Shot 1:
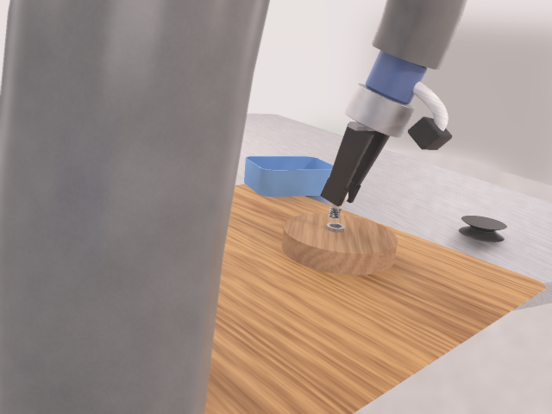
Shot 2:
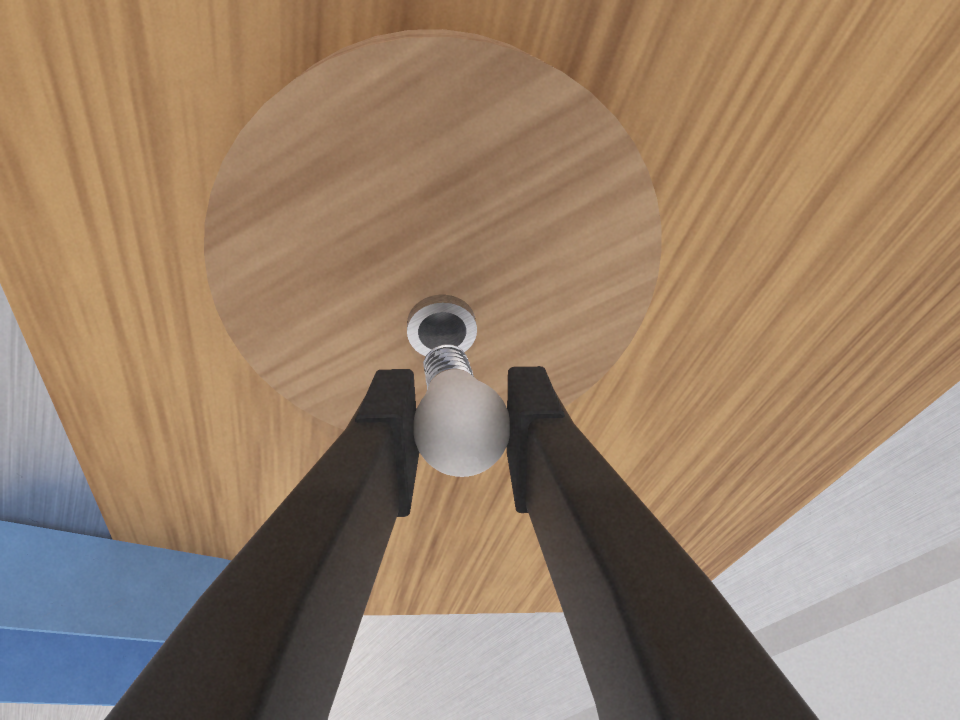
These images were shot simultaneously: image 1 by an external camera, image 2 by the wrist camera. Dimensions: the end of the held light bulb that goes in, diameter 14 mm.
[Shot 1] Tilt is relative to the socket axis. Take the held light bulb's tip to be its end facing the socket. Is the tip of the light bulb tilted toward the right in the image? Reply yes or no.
no

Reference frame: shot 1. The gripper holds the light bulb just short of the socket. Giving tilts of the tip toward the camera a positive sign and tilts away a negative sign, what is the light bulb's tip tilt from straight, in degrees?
-7°

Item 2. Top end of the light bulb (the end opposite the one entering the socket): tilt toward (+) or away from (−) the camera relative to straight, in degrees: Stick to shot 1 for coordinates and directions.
7°

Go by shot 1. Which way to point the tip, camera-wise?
Toward the camera.

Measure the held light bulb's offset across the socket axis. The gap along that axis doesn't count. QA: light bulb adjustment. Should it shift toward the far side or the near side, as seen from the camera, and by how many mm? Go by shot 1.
Near side, 1.3 mm

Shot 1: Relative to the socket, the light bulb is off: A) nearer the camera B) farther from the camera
B

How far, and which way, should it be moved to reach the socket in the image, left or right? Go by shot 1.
3.4 mm right

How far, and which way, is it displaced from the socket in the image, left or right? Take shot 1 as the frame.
3.4 mm left

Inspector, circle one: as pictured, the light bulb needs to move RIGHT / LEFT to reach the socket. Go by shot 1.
Right
